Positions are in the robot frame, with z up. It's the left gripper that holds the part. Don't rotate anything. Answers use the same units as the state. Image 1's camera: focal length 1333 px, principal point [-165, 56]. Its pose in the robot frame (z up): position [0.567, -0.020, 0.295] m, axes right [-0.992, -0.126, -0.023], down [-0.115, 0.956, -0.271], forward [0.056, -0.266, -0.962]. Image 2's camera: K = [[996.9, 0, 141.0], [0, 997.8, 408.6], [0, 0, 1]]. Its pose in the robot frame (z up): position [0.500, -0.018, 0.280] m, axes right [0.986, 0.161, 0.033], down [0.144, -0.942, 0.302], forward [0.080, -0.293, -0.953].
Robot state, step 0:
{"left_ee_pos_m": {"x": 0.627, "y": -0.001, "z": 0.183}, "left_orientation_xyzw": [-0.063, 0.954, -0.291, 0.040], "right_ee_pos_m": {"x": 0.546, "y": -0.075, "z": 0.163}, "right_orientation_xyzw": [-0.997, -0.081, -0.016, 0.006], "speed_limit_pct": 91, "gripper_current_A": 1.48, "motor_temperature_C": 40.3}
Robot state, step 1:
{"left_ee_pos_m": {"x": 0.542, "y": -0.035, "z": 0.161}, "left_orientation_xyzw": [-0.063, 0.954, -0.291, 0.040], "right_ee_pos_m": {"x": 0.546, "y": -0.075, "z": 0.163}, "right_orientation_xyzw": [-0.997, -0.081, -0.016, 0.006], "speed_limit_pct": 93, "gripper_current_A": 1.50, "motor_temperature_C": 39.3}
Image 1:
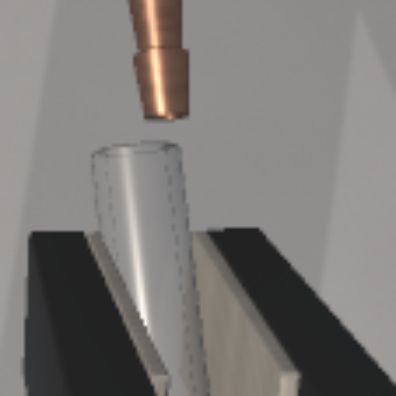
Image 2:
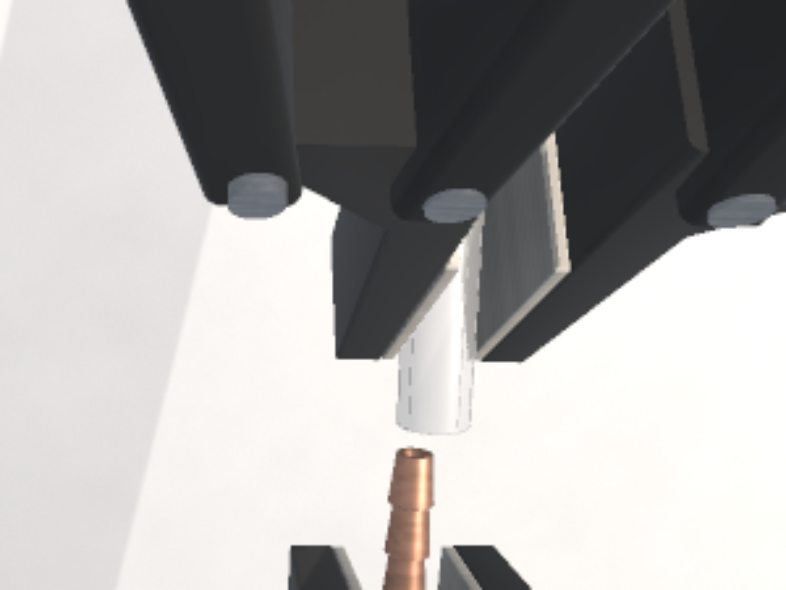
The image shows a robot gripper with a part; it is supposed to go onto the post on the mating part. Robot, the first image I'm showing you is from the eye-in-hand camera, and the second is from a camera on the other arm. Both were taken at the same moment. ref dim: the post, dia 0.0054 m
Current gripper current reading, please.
1.50 A
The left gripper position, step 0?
{"x": 0.627, "y": -0.001, "z": 0.183}
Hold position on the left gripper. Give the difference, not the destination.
{"x": 0.000, "y": 0.000, "z": 0.000}
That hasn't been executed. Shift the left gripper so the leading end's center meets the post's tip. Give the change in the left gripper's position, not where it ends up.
{"x": -0.002, "y": -0.003, "z": 0.003}
